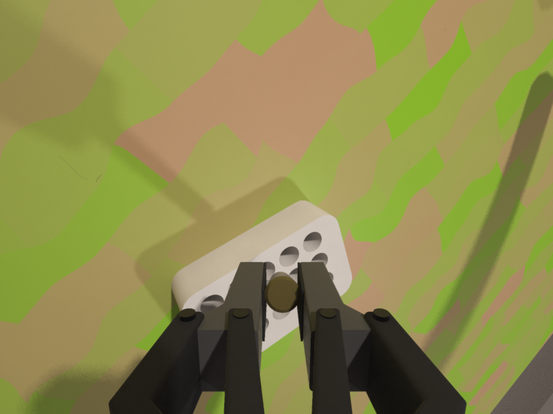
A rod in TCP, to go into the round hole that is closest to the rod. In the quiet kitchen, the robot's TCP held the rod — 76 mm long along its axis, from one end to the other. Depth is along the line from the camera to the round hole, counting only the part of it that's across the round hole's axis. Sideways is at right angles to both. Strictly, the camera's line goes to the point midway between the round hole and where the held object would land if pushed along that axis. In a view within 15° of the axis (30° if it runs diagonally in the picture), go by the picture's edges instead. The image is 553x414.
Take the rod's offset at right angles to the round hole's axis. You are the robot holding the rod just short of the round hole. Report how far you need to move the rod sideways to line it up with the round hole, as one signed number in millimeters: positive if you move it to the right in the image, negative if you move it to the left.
-3 mm
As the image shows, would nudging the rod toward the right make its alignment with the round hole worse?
Yes
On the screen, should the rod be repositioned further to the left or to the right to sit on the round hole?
It should be repositioned further to the left.
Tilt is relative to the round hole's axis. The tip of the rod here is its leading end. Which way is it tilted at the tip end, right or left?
right
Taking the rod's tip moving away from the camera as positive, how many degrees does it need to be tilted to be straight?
-41.7°
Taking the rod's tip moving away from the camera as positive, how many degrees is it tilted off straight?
41.7°
